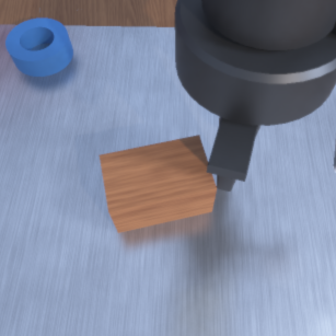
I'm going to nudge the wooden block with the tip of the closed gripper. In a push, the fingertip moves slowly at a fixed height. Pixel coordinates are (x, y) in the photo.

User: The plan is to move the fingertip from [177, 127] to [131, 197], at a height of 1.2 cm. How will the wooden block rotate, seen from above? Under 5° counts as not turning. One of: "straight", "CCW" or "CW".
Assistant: CCW

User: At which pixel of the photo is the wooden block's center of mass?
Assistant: [158, 184]

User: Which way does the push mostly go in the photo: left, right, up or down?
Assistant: down
